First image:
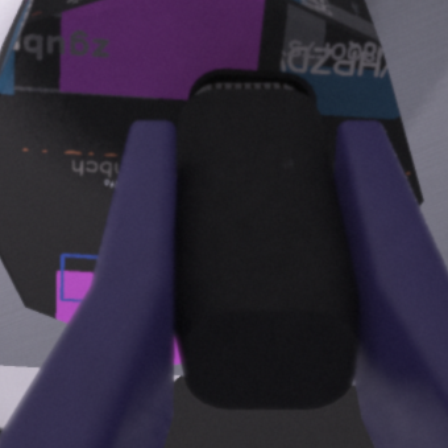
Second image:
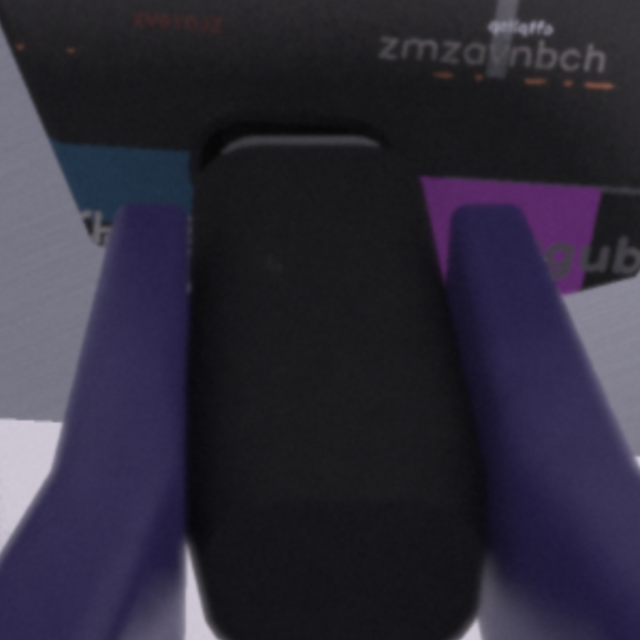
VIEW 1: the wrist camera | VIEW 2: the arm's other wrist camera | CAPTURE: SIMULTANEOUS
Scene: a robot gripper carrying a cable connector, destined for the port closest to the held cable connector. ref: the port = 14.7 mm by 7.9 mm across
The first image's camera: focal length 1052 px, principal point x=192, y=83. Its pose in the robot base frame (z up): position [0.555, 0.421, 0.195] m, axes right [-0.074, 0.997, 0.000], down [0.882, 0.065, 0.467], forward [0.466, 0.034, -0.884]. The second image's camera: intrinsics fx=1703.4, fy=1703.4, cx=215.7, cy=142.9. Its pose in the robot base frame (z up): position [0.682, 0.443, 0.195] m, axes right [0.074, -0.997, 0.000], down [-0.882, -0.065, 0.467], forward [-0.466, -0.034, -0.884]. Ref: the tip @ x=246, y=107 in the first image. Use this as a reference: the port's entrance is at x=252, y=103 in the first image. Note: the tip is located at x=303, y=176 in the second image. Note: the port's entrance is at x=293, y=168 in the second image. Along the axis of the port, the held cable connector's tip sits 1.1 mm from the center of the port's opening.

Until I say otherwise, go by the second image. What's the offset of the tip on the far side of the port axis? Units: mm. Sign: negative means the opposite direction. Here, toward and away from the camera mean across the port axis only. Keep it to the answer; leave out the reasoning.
0

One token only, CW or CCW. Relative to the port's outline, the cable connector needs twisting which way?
CW
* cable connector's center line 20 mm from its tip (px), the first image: x=255, y=197
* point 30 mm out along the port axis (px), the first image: x=267, y=247
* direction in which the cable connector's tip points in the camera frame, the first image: [0.00, -0.47, 0.88]
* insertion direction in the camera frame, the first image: [0.00, -0.47, 0.88]
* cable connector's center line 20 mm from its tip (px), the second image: x=317, y=320
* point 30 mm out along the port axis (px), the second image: x=312, y=400
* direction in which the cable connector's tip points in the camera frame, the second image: [0.00, -0.47, 0.88]
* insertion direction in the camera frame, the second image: [0.00, -0.47, 0.88]
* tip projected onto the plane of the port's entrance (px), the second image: x=302, y=169
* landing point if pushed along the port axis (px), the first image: x=246, y=103
